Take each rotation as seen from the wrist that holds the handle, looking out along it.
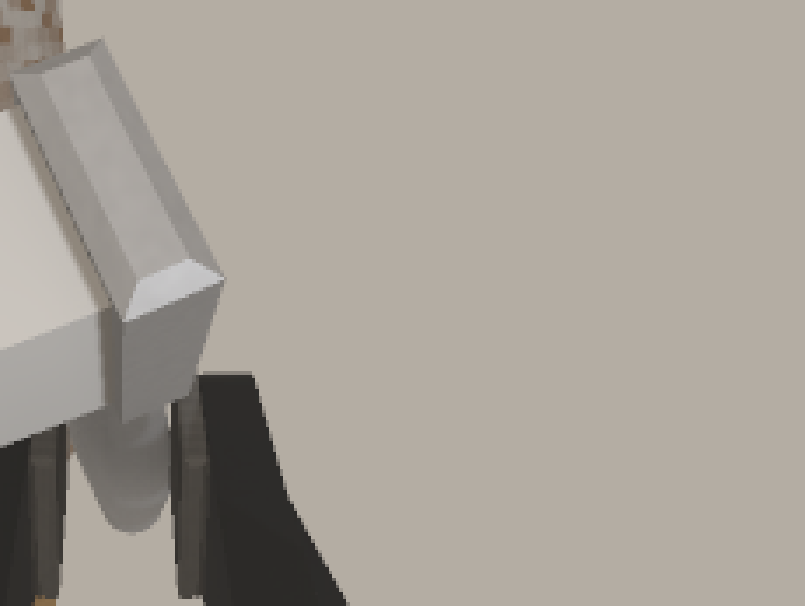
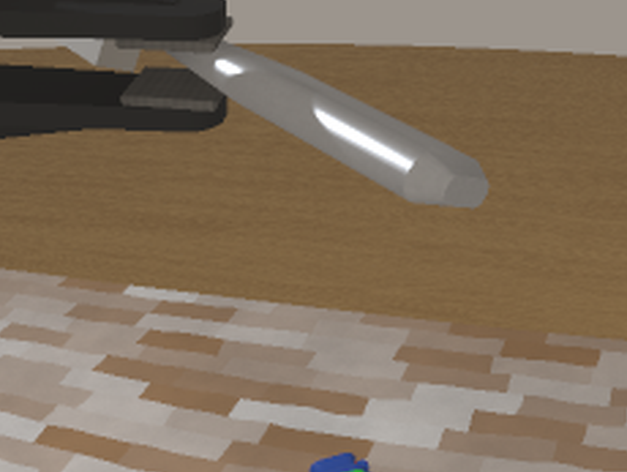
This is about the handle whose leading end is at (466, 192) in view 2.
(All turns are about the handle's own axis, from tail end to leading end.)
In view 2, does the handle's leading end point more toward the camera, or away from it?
Toward
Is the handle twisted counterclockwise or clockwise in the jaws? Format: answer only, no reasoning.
Counterclockwise
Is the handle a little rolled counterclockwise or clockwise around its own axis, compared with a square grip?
Counterclockwise
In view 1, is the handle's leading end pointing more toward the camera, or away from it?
Away
